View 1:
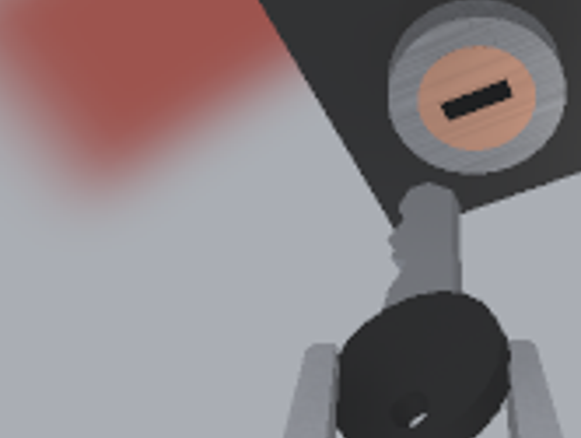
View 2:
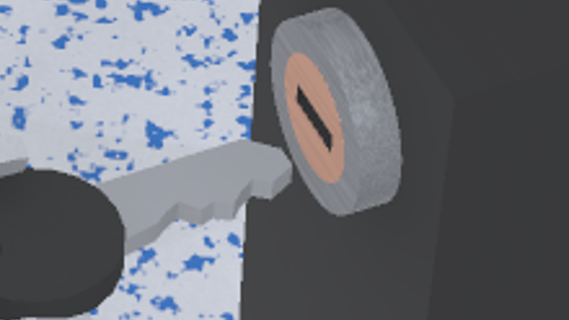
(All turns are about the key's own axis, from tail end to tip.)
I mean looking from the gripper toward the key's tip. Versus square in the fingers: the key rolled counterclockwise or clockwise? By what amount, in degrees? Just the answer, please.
counterclockwise, 23°
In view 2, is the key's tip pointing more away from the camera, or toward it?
away
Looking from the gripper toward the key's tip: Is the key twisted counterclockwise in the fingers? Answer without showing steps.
yes
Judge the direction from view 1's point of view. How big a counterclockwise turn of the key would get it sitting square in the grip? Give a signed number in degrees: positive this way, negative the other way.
-23
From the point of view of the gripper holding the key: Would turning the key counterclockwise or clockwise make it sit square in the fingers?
clockwise
